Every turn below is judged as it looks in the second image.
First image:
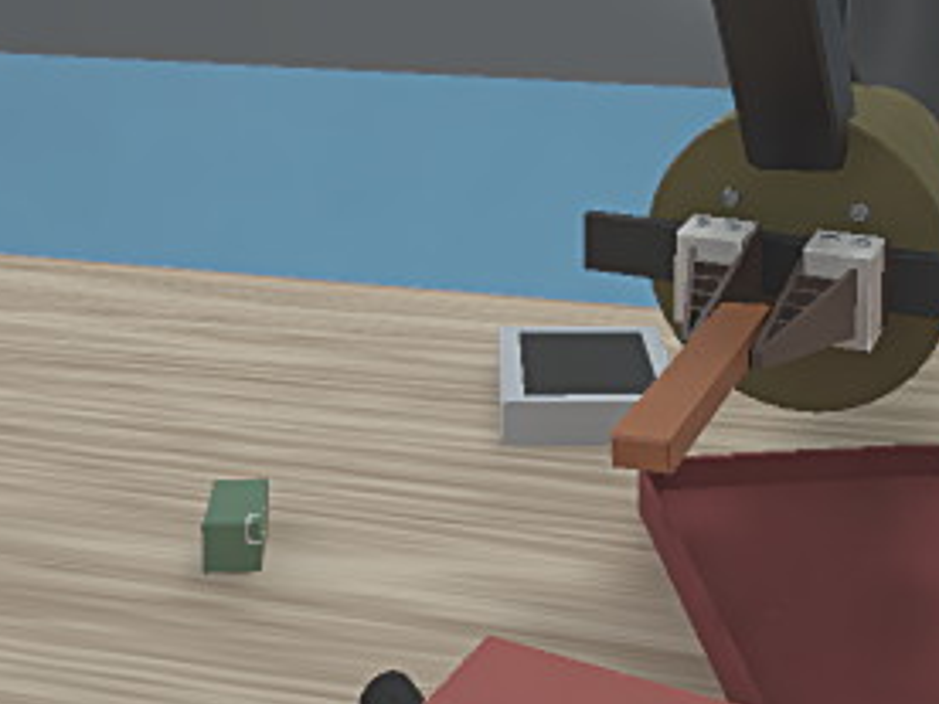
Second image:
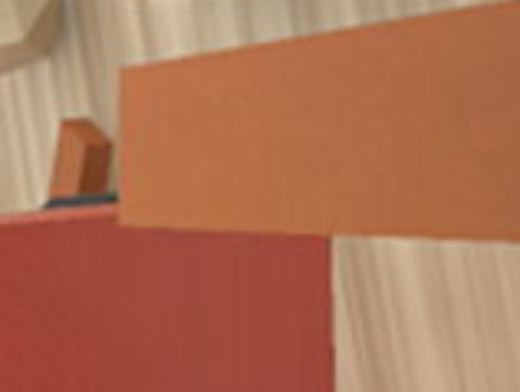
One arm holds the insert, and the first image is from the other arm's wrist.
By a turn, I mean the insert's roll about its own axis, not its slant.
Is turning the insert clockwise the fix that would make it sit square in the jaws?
No
